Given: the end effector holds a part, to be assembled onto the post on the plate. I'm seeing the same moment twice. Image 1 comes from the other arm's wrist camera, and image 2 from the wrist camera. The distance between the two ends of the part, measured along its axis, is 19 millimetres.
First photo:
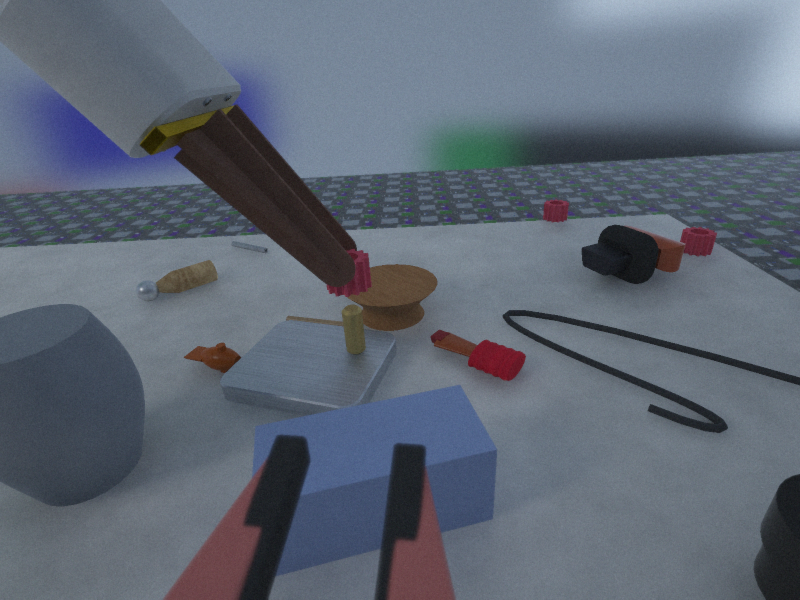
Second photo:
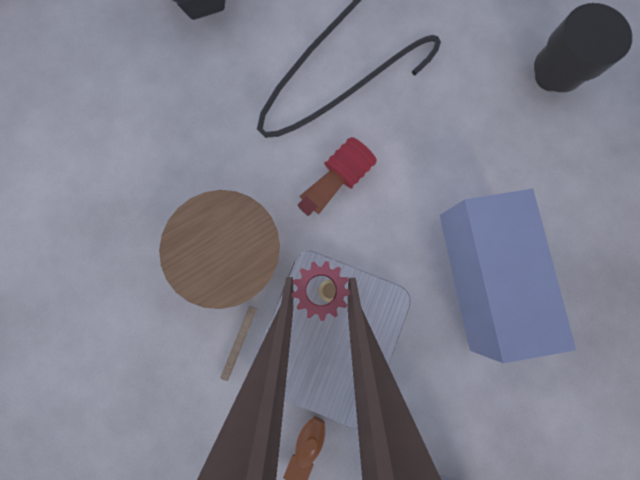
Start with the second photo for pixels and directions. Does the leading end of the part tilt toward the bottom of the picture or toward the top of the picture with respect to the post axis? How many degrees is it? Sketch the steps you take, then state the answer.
Leading end at (321, 290)
10 mm back along its center line: (321, 290)
If it were straight, that would be at (321, 290)
The difference has a component of 0.2 px toward the bottom of the picture
At about 2.09 px/mm, that's 0.2 / 2.09 = 0.1 mm
Its tail end leans asin(0.1 / 10) = 1° that way, so its leading end points toward the top of the picture
So: 1° up
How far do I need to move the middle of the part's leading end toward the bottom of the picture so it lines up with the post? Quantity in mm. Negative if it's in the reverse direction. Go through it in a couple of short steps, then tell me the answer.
Leading end at (321, 290), post at (330, 290)
Gap along the axis ≈ 11.8 mm
Pushed straight on, it lands at (320, 290)
Its miss has a component of 0.2 px toward the top of the picture
Scale that way ≈ 1.85 px/mm
Offset = 0.2 / 1.85 = 0.1 mm
So: 0.1
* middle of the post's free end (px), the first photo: (351, 307)
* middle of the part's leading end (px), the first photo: (349, 286)
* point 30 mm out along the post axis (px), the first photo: (345, 262)
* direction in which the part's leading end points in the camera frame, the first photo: [0.07, 0.88, 0.46]
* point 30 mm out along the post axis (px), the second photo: (332, 290)
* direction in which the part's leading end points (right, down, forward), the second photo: [0.00, 0.14, 0.99]
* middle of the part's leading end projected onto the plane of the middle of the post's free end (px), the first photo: (351, 303)
